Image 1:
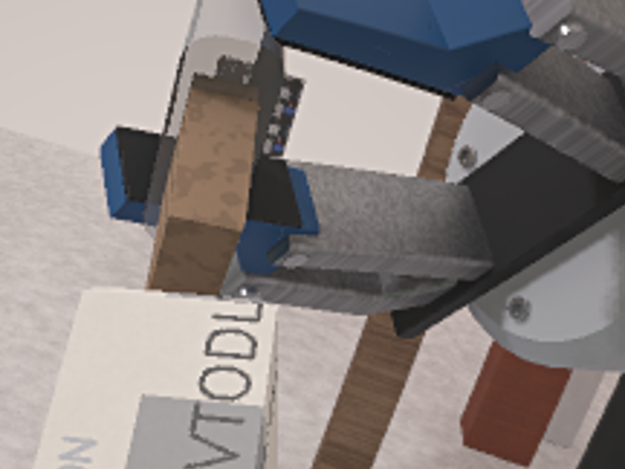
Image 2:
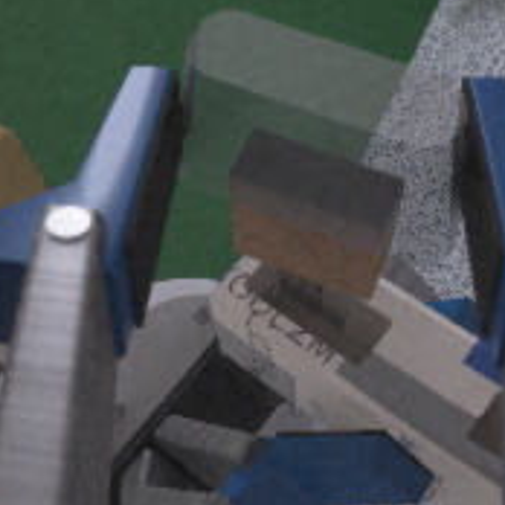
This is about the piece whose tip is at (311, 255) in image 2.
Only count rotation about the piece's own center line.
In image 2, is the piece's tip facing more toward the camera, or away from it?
away
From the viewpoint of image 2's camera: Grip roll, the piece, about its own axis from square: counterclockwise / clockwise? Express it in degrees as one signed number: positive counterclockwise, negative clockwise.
-20
